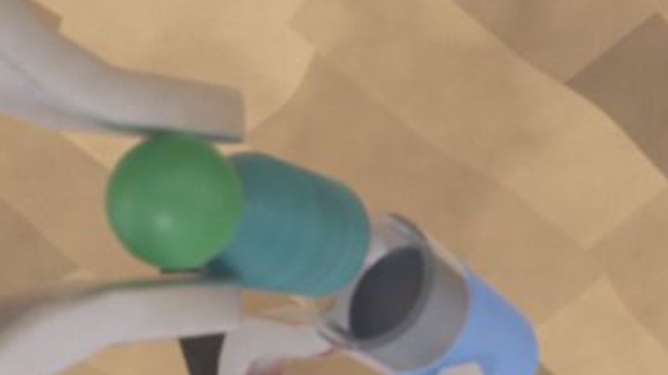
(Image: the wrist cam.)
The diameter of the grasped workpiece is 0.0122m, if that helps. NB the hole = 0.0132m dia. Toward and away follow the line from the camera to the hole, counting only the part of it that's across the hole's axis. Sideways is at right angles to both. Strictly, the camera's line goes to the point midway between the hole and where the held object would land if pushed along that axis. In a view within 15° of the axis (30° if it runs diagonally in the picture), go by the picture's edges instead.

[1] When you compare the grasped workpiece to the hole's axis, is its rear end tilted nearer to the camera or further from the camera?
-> nearer
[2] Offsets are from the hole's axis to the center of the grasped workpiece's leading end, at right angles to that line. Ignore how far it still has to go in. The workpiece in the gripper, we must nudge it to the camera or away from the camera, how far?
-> To the camera, 1.4 mm.
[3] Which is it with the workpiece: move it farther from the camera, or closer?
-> Move it closer to the camera, 1.4 mm.
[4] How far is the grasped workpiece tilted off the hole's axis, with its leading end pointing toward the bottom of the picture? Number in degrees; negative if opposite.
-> -9.2
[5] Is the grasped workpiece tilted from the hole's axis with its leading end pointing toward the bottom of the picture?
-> no
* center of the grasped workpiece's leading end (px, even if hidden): [316, 237]
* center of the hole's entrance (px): [367, 280]
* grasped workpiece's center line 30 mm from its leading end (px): [148, 194]
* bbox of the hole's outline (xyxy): [313, 222, 424, 340]
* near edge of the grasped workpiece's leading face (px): [360, 265]
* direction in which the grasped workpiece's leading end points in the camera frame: [0.41, 0.13, 0.90]
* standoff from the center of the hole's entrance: 9.9 mm
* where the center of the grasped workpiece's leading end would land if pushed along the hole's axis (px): [362, 269]
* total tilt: 15.1°
